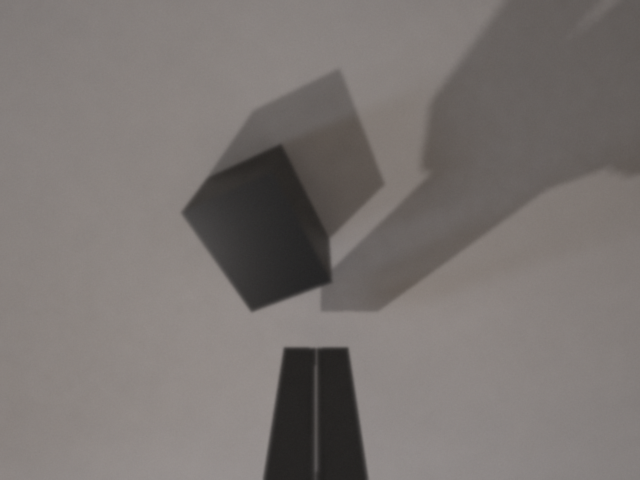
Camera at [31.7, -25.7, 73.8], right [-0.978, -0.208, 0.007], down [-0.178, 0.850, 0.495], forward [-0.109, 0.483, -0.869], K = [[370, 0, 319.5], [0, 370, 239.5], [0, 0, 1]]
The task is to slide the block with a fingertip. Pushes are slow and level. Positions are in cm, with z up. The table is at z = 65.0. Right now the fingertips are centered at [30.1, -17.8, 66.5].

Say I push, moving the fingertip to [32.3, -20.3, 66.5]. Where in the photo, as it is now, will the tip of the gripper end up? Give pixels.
[249, 277]

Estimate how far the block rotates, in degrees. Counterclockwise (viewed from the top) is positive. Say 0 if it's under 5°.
-27

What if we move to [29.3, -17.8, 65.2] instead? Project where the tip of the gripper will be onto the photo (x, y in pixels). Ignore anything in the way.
[341, 332]

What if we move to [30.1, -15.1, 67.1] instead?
[297, 440]
